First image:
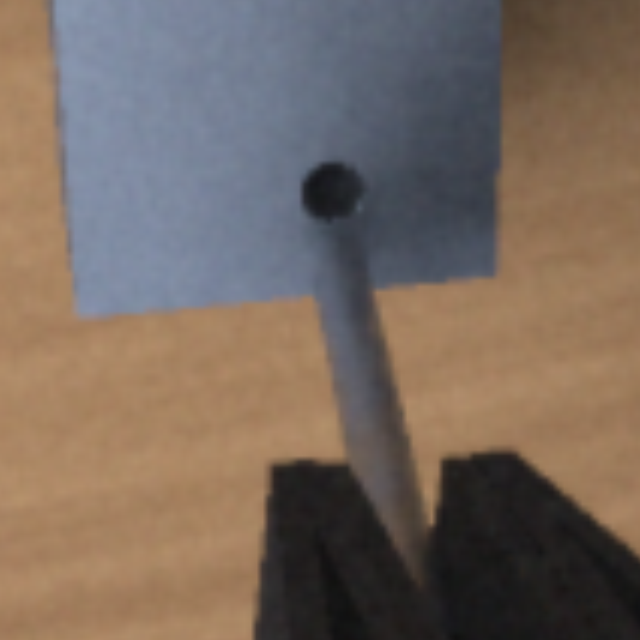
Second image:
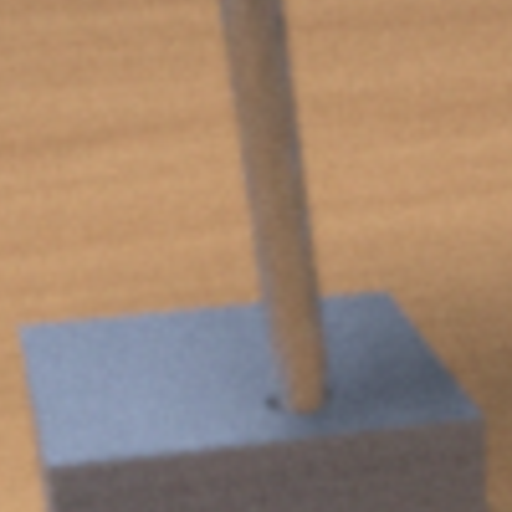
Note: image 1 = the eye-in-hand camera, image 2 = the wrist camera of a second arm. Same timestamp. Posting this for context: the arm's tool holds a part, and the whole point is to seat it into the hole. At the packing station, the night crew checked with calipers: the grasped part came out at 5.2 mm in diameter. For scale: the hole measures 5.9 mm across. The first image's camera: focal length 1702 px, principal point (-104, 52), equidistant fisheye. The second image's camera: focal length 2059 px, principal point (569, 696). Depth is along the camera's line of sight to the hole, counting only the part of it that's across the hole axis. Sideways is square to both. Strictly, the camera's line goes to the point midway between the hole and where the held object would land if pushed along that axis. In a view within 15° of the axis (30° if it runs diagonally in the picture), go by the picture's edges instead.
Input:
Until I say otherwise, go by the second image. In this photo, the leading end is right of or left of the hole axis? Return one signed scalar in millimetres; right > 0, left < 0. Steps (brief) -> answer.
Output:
Leading end at (305, 405), hole at (296, 400)
Gap along the axis ≈ 1.3 mm
Pushed straight in, it lands at (306, 419)
Its miss has a component of 8.1 px right
Scale that way ≈ 10.75 px/mm
Offset = 8.1 / 10.75 = 0.8 mm
So: 0.8
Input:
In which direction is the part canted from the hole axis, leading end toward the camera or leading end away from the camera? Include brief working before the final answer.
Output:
If it were straight, the part would be seen about 71° from end-on
It's seen about 62° from end-on
Its rear end leans 71 - 62 = 9° toward the camera, so its leading end points away from the camera
So: Away
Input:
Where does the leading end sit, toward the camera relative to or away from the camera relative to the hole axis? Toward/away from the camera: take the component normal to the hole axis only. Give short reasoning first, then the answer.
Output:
The second image: leading end at (305, 405), hole at (296, 400)
The first image: leading end at (335, 254), hole at (332, 192)
Let g be the gap along the axis, d the offset away from the second image's camera, and s the offset to the right in the second image
s ≈ 0.8 mm
In the second image it looks -0.6 mm out along the axis: 0.94 g + 0.33 d = -0.6
In the first image it looks 5.1 mm out along the axis: 0.43 g - 0.75 d + 0.5 s = 5.1
Solving: g = 1.3 mm, d = -5.5 mm
So: Toward
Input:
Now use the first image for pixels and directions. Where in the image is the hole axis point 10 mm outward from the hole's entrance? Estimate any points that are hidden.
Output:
(356, 237)
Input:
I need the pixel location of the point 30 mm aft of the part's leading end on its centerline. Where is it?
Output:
(381, 466)
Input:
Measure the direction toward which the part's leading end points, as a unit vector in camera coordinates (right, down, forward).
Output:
[0.10, -0.44, 0.89]
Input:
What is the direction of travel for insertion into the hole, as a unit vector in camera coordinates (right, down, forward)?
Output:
[0.04, -0.30, 0.95]
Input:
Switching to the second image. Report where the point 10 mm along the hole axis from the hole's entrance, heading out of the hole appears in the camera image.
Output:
(288, 297)
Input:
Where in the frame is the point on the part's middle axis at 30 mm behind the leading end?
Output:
(262, 88)
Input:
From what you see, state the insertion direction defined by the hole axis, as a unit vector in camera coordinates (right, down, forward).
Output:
[0.01, 0.89, 0.46]
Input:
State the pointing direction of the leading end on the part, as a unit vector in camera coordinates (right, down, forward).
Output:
[0.04, 0.80, 0.60]
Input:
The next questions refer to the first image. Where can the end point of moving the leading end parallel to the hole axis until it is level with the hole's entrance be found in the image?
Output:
(332, 248)
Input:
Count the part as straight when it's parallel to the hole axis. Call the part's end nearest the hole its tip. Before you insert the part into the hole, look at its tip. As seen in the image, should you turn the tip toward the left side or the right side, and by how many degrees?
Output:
The left side, 7 degrees
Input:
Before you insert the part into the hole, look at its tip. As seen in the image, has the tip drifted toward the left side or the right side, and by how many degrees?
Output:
The right side, 7 degrees
